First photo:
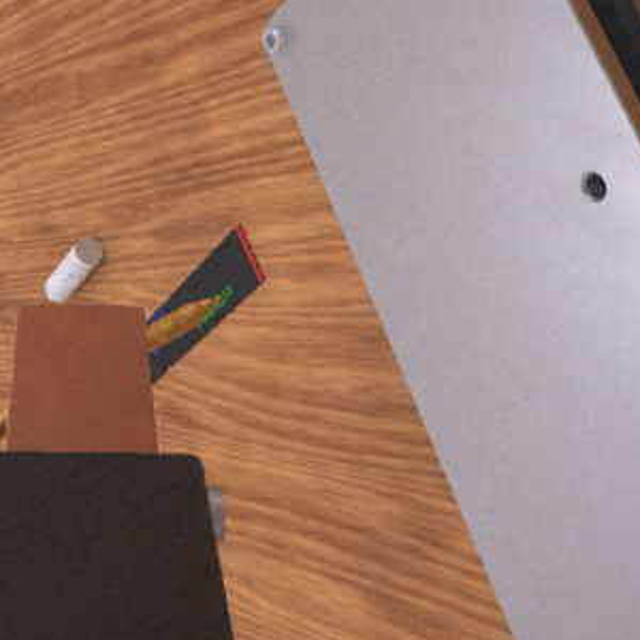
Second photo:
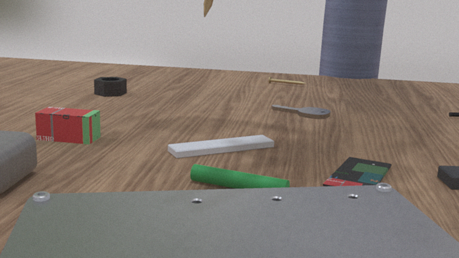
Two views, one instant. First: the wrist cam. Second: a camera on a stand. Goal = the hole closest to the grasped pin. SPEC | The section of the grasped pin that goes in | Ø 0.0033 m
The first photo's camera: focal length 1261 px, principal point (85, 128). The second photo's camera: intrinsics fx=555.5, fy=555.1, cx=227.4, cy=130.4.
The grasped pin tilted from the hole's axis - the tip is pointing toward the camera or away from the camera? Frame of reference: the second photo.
away
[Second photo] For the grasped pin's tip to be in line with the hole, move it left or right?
left
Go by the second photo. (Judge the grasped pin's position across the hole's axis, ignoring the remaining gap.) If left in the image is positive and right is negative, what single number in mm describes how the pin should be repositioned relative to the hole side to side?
+1.5 mm
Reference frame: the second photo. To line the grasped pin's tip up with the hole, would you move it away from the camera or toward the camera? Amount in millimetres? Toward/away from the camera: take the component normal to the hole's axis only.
0.8 mm toward
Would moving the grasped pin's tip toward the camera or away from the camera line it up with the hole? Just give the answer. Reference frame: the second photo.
toward
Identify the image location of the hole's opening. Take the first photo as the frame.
(593, 187)
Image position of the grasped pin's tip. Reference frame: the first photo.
(221, 297)
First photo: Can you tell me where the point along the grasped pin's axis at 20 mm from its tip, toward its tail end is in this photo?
(98, 368)
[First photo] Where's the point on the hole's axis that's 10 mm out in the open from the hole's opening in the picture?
(549, 199)
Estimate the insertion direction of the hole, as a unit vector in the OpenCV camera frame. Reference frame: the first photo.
[0.89, -0.17, 0.43]
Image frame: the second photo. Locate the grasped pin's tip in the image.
(204, 17)
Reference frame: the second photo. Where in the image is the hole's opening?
(196, 201)
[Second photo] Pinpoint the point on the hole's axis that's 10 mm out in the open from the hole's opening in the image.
(197, 177)
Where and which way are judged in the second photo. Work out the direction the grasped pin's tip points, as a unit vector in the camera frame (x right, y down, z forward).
[-0.27, 0.86, 0.43]
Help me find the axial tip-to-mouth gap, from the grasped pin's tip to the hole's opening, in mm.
73.9
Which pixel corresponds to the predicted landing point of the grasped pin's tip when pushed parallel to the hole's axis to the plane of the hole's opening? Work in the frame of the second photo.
(200, 200)
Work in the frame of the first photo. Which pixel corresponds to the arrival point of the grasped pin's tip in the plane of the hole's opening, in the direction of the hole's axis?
(600, 194)
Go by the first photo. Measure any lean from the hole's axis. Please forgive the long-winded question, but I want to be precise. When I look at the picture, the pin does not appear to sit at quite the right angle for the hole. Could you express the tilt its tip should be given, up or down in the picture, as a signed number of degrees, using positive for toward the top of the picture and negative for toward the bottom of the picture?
-14°
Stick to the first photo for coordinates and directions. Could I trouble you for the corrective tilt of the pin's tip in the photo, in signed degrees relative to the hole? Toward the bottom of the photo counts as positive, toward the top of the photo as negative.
+14°
